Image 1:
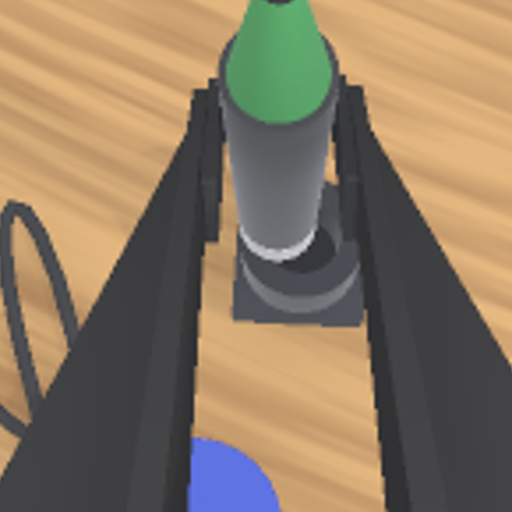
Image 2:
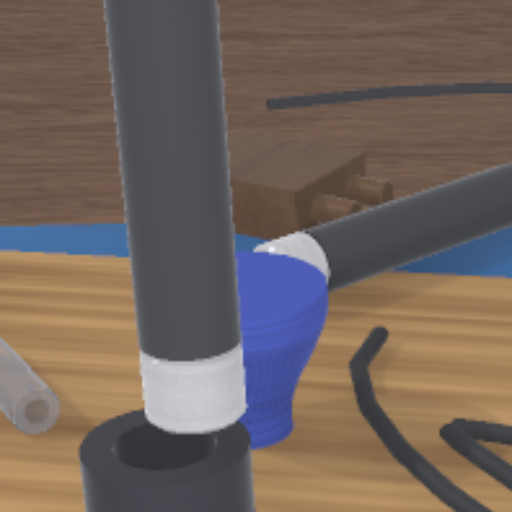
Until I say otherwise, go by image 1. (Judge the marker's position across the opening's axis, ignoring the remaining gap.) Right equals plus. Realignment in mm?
5 mm
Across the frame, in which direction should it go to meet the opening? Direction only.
right
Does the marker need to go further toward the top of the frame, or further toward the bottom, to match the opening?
Further toward the bottom
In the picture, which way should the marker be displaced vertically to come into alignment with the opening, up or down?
Down
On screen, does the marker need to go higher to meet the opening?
No
